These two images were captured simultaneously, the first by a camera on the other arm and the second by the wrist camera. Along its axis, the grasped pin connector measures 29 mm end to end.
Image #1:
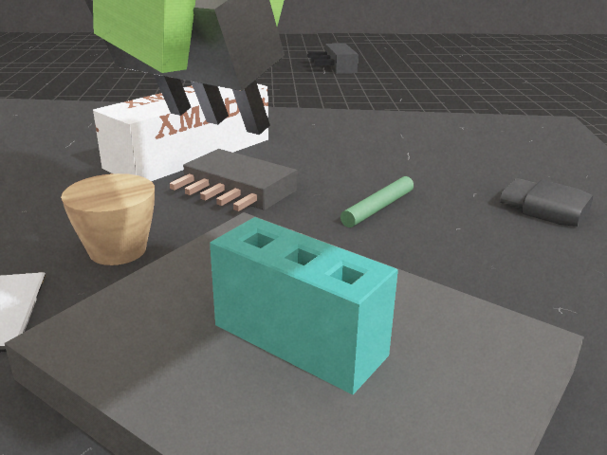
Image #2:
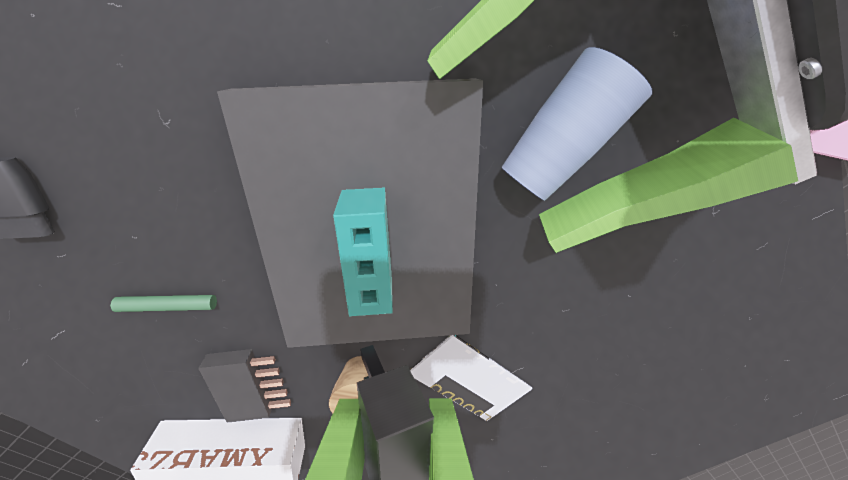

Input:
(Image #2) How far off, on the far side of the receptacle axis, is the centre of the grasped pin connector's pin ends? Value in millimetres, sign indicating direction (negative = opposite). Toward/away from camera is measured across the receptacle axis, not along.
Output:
22.3
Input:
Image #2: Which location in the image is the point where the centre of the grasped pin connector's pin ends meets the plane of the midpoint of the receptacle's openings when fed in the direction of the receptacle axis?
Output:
x=372, y=321
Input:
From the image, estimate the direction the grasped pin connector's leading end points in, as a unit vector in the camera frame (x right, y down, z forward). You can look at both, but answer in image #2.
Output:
[-0.40, -0.47, 0.79]
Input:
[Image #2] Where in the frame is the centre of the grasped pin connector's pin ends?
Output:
x=369, y=379
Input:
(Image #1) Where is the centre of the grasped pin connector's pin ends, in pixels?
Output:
x=217, y=119
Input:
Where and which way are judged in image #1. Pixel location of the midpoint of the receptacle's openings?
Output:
x=300, y=254
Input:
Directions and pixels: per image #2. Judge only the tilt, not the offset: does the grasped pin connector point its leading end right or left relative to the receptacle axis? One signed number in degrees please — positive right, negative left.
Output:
-20
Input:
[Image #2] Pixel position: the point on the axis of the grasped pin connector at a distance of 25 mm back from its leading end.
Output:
x=400, y=459
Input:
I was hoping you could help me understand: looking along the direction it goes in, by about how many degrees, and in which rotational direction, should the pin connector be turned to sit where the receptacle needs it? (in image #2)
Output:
2° counterclockwise
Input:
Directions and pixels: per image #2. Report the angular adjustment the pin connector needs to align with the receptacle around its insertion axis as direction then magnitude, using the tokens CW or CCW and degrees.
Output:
CCW 2
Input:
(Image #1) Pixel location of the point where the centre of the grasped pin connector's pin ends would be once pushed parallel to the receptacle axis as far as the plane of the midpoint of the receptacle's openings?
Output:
x=223, y=225
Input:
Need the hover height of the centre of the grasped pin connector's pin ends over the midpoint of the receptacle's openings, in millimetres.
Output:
26.3 mm
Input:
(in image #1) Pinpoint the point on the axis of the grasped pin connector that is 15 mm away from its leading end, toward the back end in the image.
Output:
x=194, y=57
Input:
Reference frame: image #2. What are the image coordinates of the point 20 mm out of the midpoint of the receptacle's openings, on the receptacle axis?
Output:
x=361, y=306
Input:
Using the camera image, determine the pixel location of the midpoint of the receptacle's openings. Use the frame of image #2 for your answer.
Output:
x=365, y=268
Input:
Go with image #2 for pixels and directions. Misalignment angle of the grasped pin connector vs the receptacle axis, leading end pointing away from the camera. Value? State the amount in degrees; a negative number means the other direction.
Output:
0
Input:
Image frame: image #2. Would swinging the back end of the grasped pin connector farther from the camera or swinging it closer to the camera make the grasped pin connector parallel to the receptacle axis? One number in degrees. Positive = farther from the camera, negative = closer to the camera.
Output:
0
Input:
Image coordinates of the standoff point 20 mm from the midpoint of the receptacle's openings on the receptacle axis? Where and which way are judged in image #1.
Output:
x=301, y=170
